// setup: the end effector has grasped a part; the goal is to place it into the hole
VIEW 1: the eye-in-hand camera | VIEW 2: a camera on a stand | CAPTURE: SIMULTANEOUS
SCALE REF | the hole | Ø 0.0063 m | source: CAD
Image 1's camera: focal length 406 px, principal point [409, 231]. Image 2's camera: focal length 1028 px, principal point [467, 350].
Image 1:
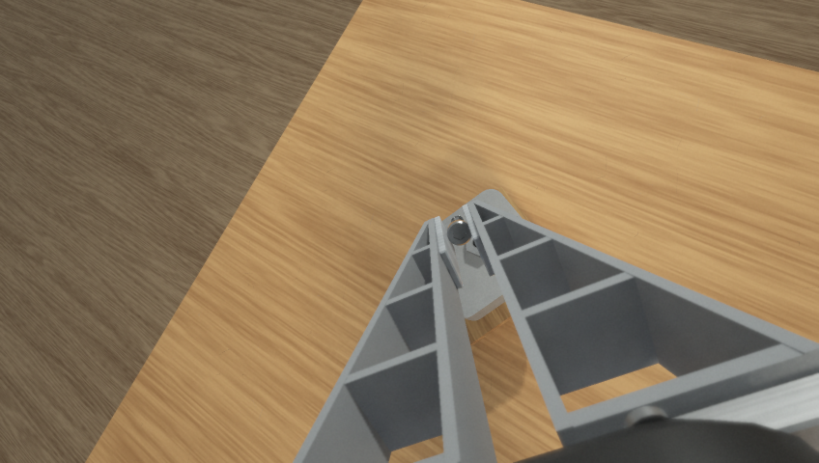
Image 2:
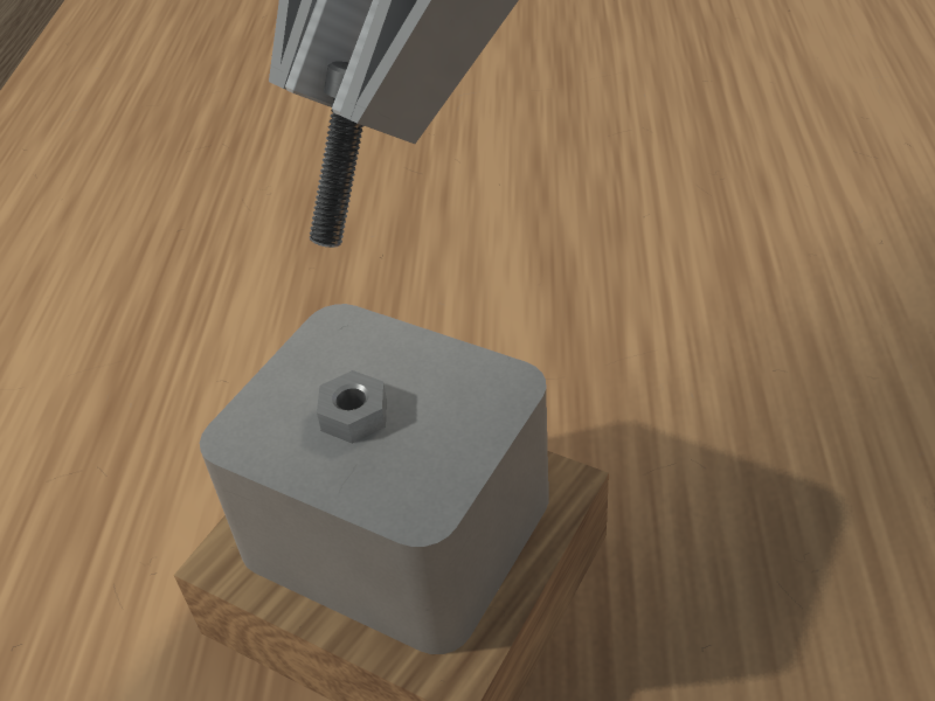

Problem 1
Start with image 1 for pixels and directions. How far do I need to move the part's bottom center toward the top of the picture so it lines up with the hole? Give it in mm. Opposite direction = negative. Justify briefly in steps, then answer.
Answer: Bottom at [457, 221], hole at [478, 241]
Gap along the axis ≈ 43.5 mm
Pushed straight in, it lands at [470, 242]
Its miss has a component of 0.8 px toward the bottom of the picture
Scale that way ≈ 1.79 px/mm
Offset = 0.8 / 1.79 = 0.4 mm
Answer: 0.4

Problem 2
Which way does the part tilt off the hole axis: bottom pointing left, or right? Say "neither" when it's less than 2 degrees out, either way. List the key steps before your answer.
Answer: Bottom at [457, 221]
30 mm back along its center line: [459, 233]
If it were straight, that would be at [444, 201]
The difference has a component of 12.5 px right
At about 2.64 px/mm, that's 12.5 / 2.64 = 4.7 mm
Its top leans asin(4.7 / 30) = 9° that way, so its bottom points left
Answer: left

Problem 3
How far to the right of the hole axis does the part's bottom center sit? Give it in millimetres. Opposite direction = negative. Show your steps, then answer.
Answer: Bottom at [457, 221], hole at [478, 241]
Gap along the axis ≈ 43.5 mm
Pushed straight in, it lands at [470, 242]
Its miss has a component of 7.4 px left
Scale that way ≈ 1.85 px/mm
Offset = 7.4 / 1.85 = 4.0 mm
Answer: -4.0

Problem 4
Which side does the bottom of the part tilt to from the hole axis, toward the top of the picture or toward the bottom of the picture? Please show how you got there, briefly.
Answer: Bottom at [457, 221]
30 mm back along its center line: [459, 233]
If it were straight, that would be at [444, 201]
The difference has a component of 31.1 px toward the bottom of the picture
At about 2.55 px/mm, that's 31.1 / 2.55 = 12.2 mm
Its top leans asin(12.2 / 30) = 24° that way, so its bottom points toward the top of the picture
Answer: up
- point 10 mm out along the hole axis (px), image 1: [475, 237]
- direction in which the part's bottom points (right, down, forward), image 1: [0.10, -0.16, 0.98]
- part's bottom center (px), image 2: [325, 241]
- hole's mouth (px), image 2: [350, 396]
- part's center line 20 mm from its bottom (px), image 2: [345, 131]
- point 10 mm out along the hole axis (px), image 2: [343, 362]
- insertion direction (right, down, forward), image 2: [0.07, 0.72, 0.69]
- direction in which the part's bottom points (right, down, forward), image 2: [-0.22, 0.89, 0.40]
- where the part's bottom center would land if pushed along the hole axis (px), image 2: [360, 408]

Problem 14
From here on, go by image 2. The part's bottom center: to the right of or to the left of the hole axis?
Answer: right

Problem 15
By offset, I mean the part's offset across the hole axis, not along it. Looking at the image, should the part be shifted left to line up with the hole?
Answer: Yes
